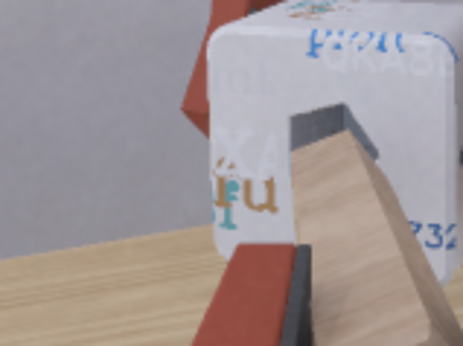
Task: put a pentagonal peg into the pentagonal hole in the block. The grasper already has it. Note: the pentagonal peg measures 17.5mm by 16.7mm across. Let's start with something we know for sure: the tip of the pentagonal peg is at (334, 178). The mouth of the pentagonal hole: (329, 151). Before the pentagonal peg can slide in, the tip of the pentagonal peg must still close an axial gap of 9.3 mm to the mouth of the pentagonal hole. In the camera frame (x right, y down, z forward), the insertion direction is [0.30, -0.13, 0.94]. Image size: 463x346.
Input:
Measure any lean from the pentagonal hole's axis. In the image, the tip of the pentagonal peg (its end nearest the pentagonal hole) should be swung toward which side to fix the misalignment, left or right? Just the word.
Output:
right
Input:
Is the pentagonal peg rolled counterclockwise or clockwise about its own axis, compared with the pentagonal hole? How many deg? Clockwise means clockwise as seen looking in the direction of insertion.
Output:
counterclockwise, 1.9°
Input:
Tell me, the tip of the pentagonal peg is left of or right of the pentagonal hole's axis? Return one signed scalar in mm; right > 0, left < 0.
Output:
5
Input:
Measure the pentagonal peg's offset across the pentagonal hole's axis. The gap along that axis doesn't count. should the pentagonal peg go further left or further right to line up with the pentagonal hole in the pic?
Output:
further left
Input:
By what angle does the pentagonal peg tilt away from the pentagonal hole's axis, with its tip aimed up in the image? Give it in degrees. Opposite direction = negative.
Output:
-5.4
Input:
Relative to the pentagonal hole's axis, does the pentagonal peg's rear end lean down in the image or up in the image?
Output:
up
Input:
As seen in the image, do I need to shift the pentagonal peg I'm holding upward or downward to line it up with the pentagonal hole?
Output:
upward
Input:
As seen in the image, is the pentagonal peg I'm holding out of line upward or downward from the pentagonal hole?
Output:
downward
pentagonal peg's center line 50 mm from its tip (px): (359, 269)
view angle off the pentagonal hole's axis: 27.8°
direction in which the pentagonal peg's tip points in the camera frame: [-0.14, -0.05, 0.99]
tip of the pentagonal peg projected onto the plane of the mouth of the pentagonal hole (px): (352, 162)
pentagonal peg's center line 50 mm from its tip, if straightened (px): (195, 297)
